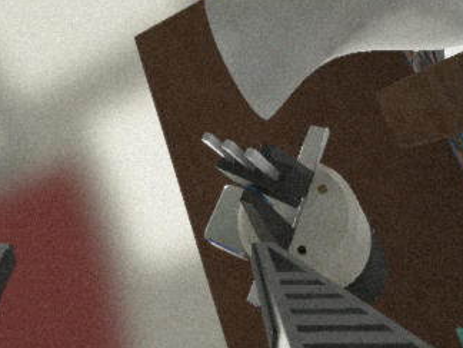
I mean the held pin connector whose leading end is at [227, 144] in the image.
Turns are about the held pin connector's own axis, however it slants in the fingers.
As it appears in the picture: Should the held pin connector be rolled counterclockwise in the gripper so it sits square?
yes

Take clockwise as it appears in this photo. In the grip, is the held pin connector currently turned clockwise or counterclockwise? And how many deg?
8.7 deg clockwise

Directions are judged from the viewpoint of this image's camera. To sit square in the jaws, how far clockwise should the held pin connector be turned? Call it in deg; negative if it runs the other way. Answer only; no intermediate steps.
-8.7

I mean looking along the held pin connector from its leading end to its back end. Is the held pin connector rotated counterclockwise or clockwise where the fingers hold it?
clockwise
